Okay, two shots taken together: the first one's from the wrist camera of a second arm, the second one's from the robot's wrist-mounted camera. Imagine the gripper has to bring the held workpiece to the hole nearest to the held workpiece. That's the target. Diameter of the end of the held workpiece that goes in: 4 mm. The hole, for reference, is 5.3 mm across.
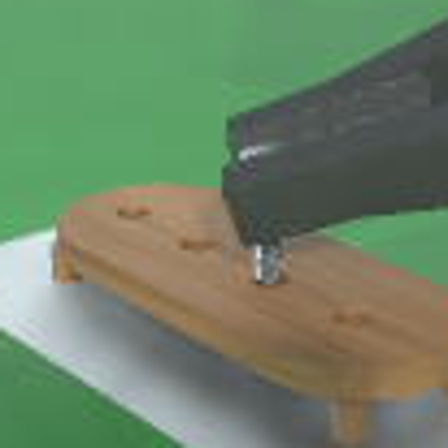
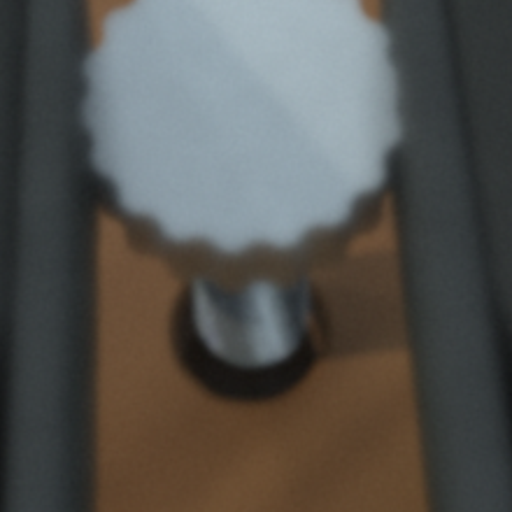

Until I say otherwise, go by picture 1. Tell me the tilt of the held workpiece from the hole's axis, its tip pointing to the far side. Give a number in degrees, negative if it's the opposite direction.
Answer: 1.3
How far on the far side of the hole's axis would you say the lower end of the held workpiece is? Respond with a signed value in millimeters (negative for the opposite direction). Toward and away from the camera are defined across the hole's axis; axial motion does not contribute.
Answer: 0
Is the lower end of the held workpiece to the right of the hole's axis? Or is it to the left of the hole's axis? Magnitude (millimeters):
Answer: 0 mm
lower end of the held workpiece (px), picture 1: (267,276)
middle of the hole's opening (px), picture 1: (270,278)
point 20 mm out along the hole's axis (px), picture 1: (273,150)
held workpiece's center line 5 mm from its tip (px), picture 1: (269,246)
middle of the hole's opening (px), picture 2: (249,329)
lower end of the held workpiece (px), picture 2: (252,316)
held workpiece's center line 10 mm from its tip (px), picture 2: (247,212)
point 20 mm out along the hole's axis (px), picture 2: (251,83)
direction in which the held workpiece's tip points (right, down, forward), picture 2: [0.09, 0.48, 0.87]
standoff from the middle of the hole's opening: 0 mm
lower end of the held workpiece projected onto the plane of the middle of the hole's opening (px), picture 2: (252,318)
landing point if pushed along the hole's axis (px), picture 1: (267,278)
